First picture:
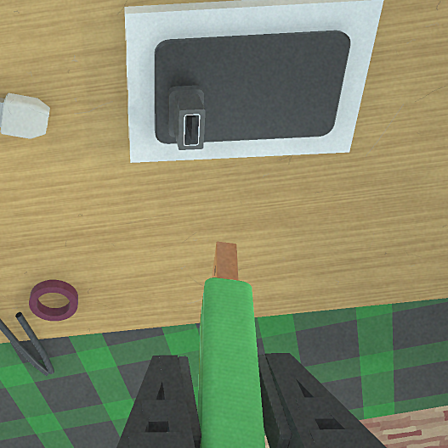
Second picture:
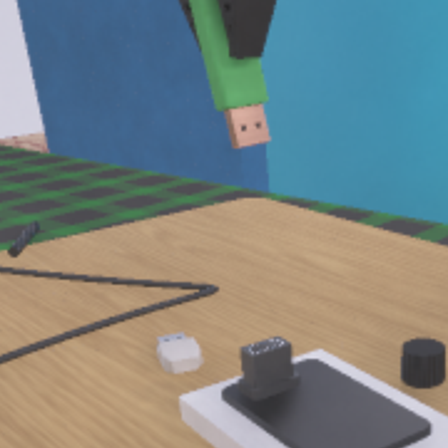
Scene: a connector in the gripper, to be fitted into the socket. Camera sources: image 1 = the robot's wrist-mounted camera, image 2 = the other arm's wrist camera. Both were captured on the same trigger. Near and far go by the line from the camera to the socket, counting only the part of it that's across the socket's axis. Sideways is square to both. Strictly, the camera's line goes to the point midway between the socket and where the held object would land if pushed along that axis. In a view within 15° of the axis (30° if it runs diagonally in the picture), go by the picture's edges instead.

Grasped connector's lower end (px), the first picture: [223, 260]
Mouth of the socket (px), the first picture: [191, 130]
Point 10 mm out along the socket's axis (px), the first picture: [196, 144]
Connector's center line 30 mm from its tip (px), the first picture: [227, 385]
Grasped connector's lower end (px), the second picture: [251, 145]
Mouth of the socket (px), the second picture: [265, 345]
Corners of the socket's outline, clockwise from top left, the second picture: [247, 348], [276, 339], [284, 343], [254, 352]
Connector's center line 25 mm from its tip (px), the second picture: [232, 63]
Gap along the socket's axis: 69.7 mm
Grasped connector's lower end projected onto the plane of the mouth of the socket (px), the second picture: [269, 339]
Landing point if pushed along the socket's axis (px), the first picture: [180, 120]
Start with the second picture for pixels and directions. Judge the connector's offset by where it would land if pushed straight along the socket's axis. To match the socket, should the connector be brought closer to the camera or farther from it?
Closer
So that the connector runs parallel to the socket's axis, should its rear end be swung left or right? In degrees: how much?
Right, 8°
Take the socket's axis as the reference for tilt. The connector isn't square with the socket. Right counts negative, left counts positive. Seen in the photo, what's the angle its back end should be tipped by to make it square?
-8°
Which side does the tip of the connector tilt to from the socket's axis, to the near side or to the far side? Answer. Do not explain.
Near side
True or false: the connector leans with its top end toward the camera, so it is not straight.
False
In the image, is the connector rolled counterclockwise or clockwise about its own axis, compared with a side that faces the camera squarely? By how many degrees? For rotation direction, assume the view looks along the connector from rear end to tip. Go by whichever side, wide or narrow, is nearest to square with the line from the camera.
Hard to tell from this view: somewhere between 18° counterclockwise and 50° counterclockwise. A closer look or another angle would help.
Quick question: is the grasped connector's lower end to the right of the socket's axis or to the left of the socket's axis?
Right
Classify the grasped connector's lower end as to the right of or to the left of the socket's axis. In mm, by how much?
Right, 1.5 mm
